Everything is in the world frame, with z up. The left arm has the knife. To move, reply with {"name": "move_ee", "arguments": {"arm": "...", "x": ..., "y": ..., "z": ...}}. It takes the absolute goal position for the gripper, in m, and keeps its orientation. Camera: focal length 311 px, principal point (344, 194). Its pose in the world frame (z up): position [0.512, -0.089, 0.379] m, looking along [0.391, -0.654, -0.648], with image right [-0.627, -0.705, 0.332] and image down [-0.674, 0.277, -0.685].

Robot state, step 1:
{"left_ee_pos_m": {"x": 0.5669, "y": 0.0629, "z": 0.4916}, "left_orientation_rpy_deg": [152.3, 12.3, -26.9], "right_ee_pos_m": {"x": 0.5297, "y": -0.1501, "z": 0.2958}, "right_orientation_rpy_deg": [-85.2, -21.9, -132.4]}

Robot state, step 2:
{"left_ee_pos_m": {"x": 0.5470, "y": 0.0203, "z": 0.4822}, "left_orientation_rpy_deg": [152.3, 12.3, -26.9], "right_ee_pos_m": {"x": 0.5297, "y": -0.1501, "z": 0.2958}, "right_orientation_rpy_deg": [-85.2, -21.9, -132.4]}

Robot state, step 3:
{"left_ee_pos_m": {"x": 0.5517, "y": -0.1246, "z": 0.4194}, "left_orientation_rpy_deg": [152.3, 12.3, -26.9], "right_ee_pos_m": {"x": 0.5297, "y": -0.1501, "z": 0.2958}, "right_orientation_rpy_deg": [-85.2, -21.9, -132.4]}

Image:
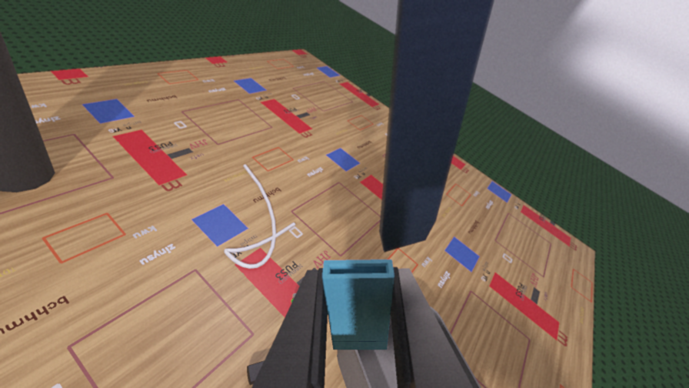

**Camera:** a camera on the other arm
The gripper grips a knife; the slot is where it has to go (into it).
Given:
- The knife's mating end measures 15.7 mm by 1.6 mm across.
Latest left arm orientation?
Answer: [152.3, 12.3, -26.9]

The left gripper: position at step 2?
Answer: {"x": 0.5470, "y": 0.0203, "z": 0.4822}

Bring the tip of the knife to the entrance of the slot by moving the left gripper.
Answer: {"name": "move_ee", "arguments": {"arm": "left", "x": 0.5563, "y": -0.1162, "z": 0.4072}}

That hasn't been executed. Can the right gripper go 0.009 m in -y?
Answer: {"name": "move_ee", "arguments": {"arm": "right", "x": 0.5297, "y": -0.1591, "z": 0.2958}}
